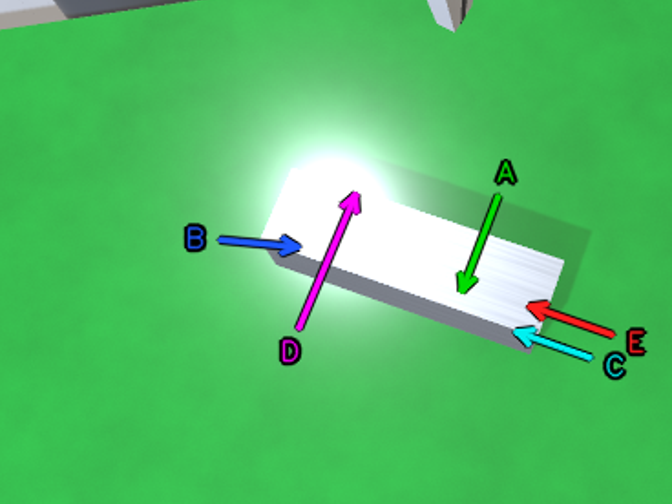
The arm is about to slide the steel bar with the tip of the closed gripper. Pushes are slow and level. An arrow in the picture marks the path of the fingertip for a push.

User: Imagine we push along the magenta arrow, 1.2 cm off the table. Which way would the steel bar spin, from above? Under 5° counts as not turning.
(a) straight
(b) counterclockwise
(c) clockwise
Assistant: c

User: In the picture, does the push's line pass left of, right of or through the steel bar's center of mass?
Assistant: Left of it

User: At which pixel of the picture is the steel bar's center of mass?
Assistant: [413, 262]

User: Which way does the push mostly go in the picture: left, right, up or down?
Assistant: up
